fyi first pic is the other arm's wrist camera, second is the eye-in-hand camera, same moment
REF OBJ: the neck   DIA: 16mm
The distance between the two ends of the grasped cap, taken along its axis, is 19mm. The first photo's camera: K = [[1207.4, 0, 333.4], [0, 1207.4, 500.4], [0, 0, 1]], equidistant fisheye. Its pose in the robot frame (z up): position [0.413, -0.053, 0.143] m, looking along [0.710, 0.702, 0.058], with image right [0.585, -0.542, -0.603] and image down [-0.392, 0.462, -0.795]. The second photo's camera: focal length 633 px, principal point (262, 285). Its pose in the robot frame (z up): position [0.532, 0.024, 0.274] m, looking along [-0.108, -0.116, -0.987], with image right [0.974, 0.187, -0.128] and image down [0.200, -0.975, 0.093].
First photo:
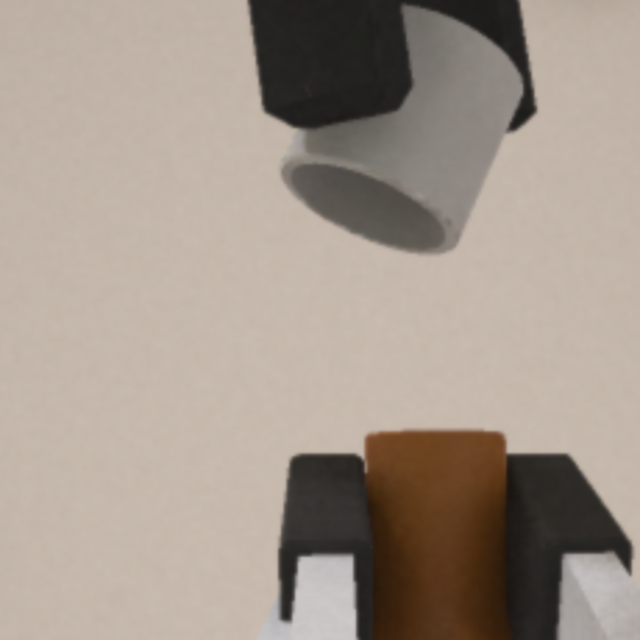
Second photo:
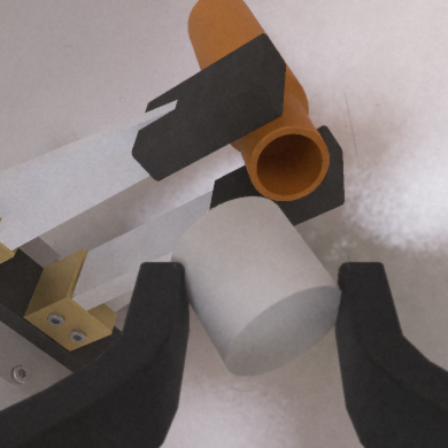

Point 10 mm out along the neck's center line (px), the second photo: (302, 190)
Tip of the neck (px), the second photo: (289, 165)
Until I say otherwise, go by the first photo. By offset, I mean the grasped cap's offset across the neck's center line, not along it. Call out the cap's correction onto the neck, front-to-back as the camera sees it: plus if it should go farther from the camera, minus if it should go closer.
+13.9 mm
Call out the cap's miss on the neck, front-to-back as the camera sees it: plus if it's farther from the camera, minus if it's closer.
-13.9 mm
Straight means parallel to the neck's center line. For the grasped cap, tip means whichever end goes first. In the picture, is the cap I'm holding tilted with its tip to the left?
Yes
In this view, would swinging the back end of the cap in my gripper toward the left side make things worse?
No
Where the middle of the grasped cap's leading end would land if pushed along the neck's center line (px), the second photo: (209, 177)
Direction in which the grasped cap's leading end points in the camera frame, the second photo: [-0.48, -0.72, 0.49]
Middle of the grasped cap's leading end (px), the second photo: (227, 243)
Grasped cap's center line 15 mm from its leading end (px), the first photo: (421, 91)
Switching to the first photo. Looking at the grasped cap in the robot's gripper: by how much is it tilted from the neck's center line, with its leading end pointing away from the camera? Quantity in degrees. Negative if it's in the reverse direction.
-8
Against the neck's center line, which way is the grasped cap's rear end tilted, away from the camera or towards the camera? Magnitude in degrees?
Away, 8°
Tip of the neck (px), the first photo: (435, 433)
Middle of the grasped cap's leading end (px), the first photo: (367, 208)
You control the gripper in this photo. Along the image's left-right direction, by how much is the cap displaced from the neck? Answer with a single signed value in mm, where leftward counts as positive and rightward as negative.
+7.1 mm
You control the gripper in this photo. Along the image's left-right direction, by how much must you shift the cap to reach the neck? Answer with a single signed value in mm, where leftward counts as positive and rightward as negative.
-7.1 mm
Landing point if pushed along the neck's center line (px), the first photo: (369, 426)
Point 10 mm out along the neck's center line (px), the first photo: (434, 346)
